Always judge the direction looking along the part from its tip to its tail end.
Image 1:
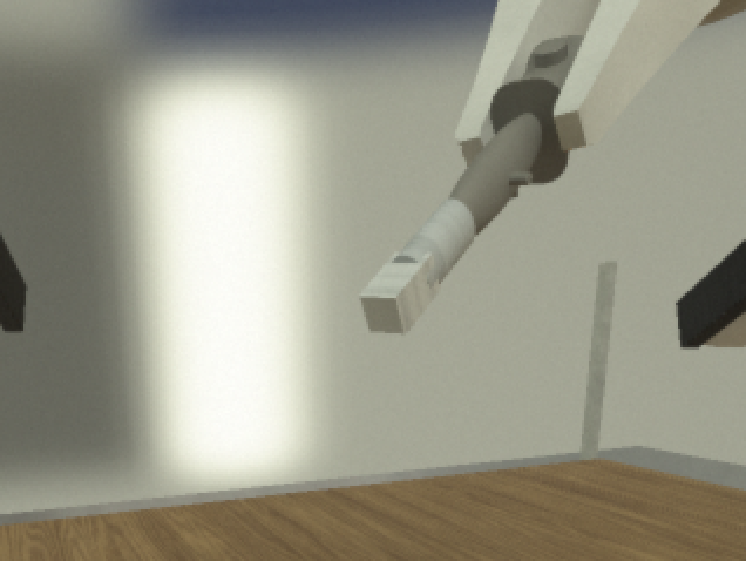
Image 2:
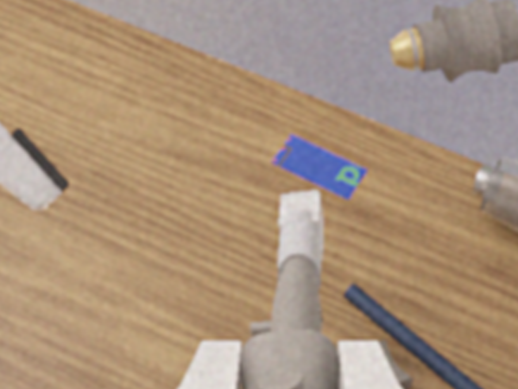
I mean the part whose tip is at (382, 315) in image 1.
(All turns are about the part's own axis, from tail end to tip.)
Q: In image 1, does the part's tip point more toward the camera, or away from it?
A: Toward
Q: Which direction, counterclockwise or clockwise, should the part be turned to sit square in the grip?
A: Counterclockwise
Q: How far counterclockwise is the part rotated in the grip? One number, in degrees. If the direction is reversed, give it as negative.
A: -8
